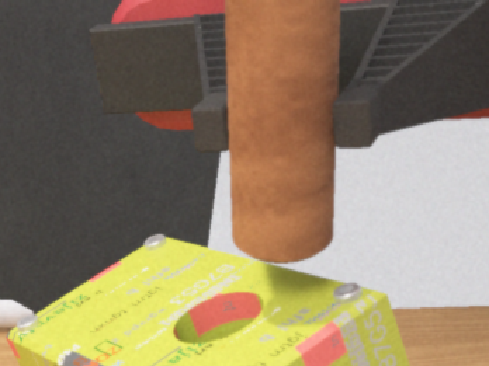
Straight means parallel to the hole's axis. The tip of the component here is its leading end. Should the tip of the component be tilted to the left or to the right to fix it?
The tip should be tilted to the right.

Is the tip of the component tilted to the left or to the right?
The tip is tilted to the left.

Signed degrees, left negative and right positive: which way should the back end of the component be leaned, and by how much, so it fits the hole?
-16°

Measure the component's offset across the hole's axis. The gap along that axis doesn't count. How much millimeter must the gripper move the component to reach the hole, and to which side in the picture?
19 mm to the left

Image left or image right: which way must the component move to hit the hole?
Image left

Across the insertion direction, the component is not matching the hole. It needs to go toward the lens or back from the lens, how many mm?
Back from the lens, 6 mm.

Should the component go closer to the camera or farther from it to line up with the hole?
Farther

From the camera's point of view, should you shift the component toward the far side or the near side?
The far side

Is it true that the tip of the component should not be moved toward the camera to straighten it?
No
